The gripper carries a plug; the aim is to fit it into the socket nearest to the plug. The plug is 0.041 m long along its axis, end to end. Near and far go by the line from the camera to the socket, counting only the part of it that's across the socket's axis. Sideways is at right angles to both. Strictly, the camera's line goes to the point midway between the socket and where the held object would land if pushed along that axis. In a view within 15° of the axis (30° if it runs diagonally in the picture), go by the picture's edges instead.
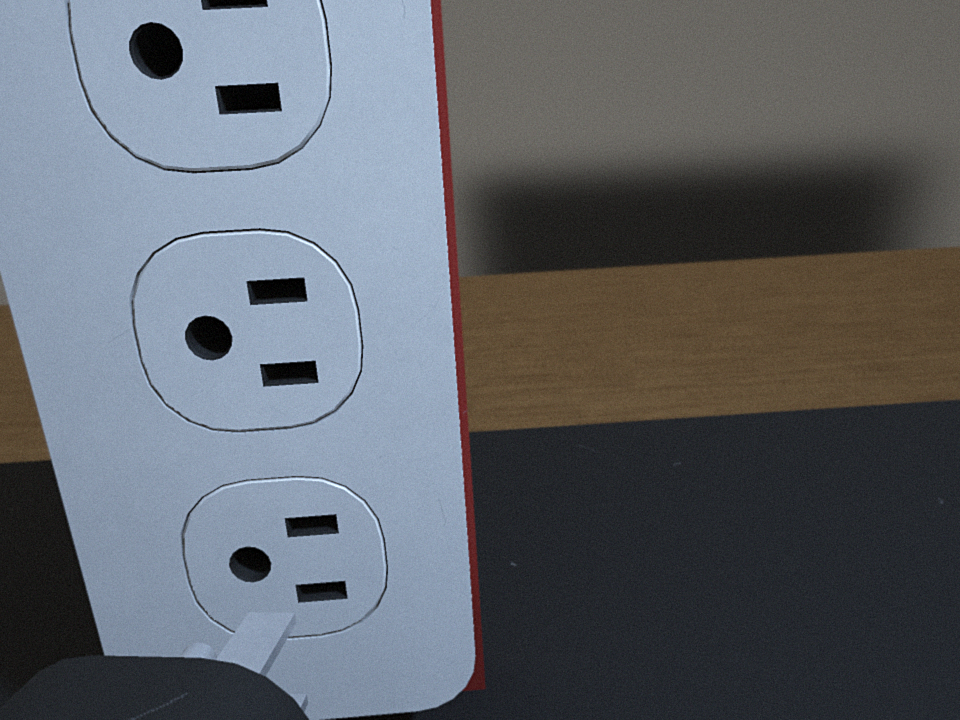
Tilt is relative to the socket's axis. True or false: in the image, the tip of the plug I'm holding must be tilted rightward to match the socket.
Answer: False
